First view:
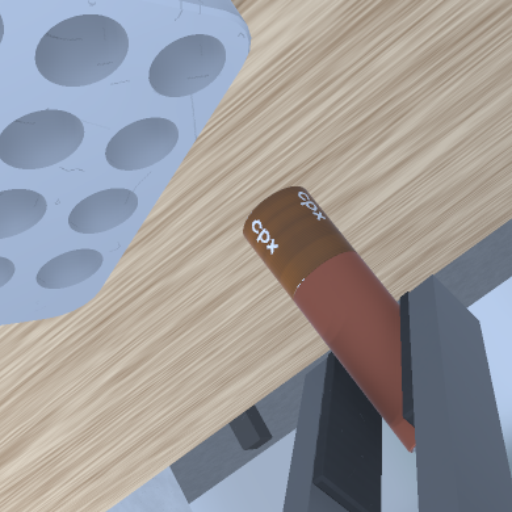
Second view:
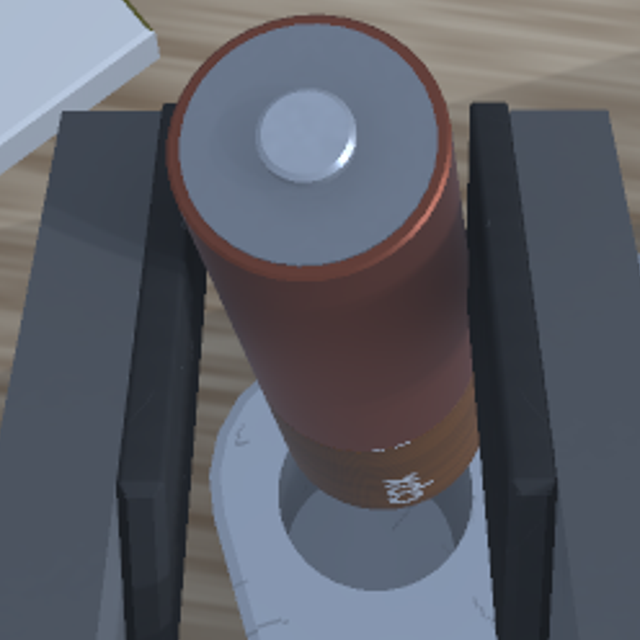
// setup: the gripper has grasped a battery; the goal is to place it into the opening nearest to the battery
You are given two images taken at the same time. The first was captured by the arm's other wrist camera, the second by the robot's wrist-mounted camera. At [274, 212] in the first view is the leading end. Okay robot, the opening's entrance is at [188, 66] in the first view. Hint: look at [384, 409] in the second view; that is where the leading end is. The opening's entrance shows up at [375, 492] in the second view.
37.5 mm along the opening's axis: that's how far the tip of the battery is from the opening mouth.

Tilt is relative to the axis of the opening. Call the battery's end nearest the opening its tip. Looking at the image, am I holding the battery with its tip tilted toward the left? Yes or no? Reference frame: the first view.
Yes
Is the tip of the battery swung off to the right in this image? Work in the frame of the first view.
No.
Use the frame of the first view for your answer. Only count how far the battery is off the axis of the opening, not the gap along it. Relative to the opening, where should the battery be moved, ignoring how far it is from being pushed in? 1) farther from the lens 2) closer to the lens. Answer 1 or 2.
1
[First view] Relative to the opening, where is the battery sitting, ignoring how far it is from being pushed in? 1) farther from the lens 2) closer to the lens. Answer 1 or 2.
2
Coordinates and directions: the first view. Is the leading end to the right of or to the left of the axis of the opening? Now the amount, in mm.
1 mm left
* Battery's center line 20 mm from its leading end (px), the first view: [338, 293]
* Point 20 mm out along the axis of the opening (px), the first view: [234, 142]
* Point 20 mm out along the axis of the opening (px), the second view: [379, 443]
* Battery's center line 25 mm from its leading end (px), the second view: [352, 297]
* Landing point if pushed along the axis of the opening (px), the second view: [375, 507]
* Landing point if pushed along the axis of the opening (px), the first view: [183, 64]
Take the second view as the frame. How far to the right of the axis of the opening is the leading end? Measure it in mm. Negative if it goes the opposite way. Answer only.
0
